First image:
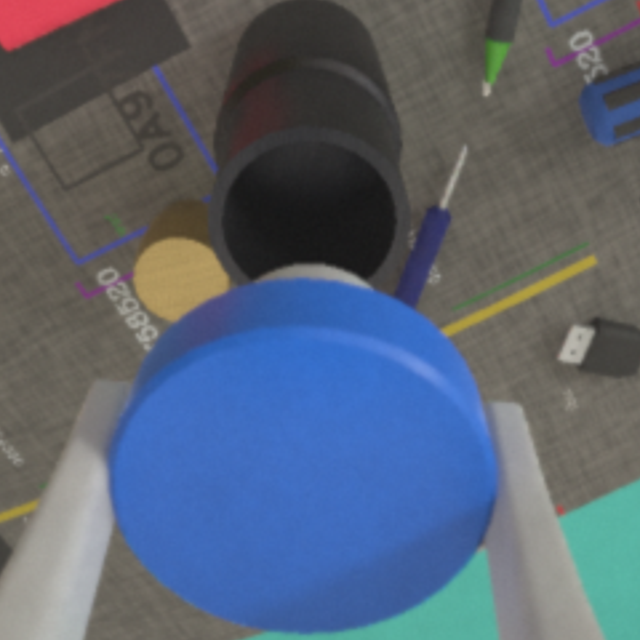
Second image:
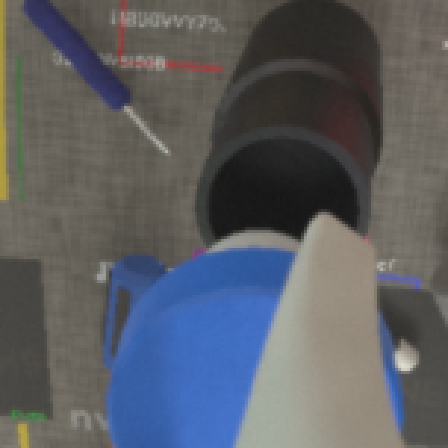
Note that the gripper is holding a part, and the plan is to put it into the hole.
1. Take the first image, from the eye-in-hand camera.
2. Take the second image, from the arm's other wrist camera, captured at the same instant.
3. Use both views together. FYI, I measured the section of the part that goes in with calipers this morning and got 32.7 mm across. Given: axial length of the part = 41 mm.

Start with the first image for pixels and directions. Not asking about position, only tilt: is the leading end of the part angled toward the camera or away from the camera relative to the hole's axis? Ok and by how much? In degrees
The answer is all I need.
away, 3 degrees

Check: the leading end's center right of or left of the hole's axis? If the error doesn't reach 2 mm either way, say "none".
none

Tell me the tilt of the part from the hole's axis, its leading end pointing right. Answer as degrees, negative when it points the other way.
2

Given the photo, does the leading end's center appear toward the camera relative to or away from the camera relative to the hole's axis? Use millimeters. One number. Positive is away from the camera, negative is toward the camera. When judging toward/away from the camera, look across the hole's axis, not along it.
1.6
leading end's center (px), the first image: [310, 343]
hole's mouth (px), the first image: [309, 223]
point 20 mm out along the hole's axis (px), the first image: [310, 270]
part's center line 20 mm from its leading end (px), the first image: [306, 411]
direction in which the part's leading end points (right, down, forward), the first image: [0.01, -0.22, 0.98]
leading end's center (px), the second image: [259, 296]
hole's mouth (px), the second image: [282, 209]
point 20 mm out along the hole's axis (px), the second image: [275, 249]
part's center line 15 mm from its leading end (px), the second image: [257, 337]
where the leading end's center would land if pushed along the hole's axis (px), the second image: [277, 205]
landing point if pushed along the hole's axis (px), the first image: [308, 231]
